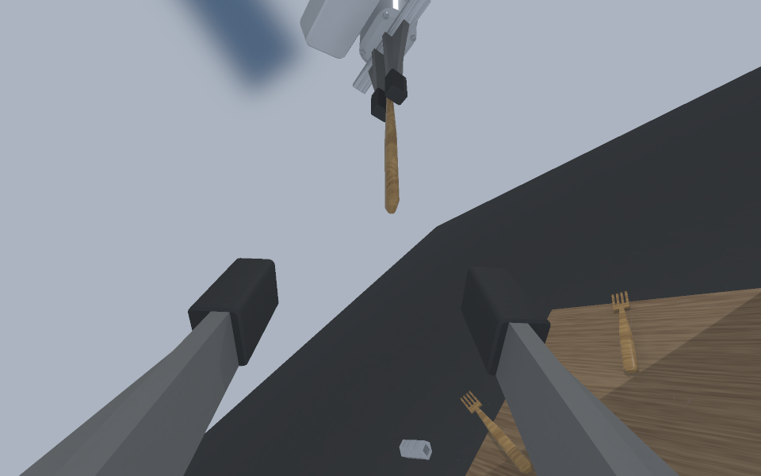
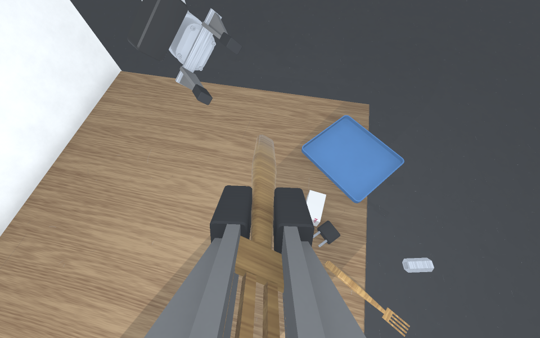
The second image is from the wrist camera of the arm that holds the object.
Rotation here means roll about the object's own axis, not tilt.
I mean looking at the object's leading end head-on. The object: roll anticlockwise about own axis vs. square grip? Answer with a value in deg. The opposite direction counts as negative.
+27.1
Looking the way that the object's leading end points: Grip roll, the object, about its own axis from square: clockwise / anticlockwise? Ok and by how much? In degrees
clockwise, 27.1°
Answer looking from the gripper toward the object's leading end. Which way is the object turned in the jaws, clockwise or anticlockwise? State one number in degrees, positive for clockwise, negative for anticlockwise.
+27.1
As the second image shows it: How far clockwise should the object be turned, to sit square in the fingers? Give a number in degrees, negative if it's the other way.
-27.1
